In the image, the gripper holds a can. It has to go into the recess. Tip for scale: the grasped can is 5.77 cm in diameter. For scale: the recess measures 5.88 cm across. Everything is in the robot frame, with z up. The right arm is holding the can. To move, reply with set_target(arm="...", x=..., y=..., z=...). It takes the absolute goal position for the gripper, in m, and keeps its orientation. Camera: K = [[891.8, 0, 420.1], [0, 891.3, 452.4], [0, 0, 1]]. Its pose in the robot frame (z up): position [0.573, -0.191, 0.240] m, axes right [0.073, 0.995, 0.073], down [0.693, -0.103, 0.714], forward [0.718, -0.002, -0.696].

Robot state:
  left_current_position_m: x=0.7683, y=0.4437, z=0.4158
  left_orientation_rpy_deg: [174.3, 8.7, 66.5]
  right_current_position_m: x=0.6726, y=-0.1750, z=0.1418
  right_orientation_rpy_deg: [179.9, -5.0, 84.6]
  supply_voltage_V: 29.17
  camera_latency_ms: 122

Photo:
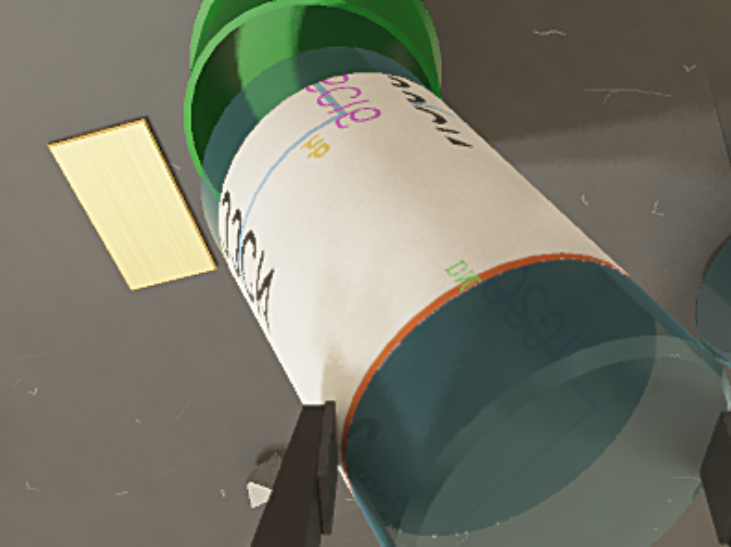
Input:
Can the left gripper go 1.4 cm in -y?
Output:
set_target(arm="left", x=0.7683, y=0.4297, z=0.4158)
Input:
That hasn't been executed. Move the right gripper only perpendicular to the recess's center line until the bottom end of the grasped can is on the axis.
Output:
set_target(arm="right", x=0.6715, y=-0.1769, z=0.1418)
